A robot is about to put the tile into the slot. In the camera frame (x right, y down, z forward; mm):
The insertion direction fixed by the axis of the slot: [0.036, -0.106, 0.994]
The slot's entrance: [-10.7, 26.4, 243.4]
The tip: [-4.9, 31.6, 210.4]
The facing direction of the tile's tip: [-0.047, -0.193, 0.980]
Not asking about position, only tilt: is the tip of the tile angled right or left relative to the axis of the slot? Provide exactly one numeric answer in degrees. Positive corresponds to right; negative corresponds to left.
-4.7
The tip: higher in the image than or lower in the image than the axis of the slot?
Lower
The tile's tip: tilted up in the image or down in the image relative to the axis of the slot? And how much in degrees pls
5.1° up
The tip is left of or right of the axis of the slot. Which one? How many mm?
6.9 mm right
